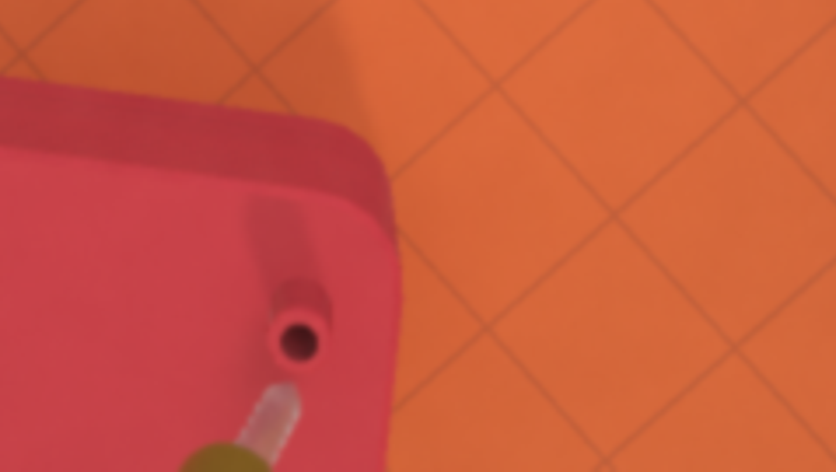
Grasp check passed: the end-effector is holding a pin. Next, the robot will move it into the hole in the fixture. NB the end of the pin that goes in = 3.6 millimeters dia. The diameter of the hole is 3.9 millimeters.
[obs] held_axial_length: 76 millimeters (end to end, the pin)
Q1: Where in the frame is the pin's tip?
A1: [292, 385]

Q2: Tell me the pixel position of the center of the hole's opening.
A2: [299, 342]

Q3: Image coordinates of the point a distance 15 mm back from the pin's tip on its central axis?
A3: [260, 442]

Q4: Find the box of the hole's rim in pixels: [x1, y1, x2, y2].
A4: [279, 322, 319, 362]

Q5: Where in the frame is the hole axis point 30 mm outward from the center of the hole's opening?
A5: [293, 462]

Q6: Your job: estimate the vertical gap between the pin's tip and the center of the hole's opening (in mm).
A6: 11.1 mm

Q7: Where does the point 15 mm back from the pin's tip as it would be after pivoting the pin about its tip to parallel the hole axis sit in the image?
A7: [288, 447]

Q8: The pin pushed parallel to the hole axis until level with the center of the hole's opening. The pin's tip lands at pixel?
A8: [294, 345]

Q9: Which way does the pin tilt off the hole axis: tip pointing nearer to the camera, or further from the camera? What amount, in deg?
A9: Further, 0.2 deg

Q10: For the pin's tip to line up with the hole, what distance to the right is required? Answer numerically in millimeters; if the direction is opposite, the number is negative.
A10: 0.4

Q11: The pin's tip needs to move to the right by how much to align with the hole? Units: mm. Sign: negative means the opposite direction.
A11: 0.4

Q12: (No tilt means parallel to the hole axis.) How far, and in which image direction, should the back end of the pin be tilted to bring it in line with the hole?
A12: 9.3° to the right

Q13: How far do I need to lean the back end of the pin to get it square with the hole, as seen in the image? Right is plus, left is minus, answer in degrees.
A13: 9.3°

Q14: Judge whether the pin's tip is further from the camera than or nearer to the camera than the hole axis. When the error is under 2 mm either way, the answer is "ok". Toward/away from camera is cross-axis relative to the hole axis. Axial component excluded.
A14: ok
